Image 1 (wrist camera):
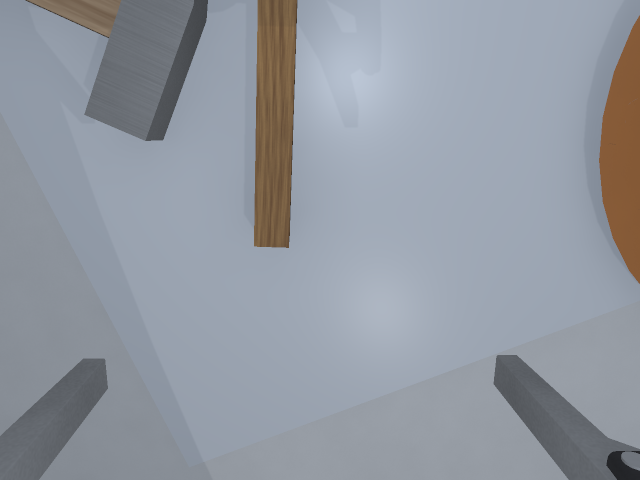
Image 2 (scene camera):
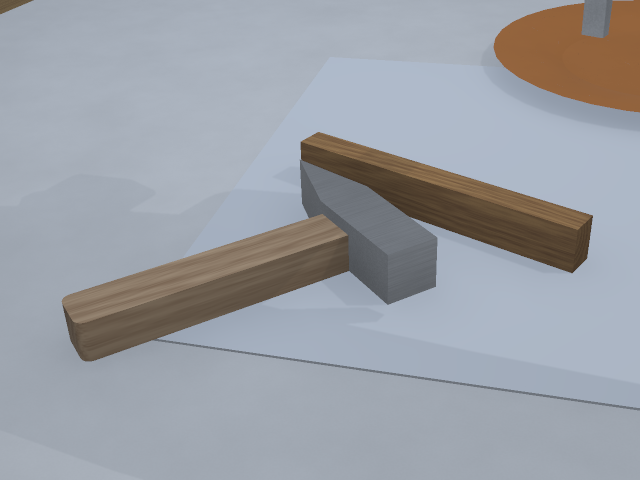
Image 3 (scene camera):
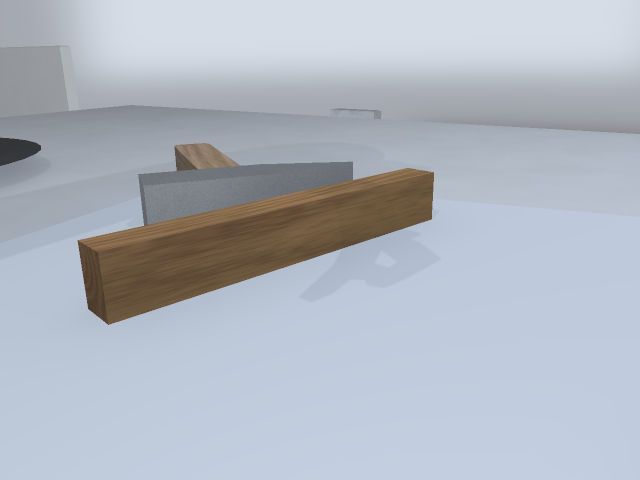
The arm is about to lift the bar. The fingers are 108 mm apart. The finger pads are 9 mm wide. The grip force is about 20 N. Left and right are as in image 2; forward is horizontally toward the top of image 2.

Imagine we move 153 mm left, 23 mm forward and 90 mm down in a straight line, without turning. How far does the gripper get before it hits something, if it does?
All the way
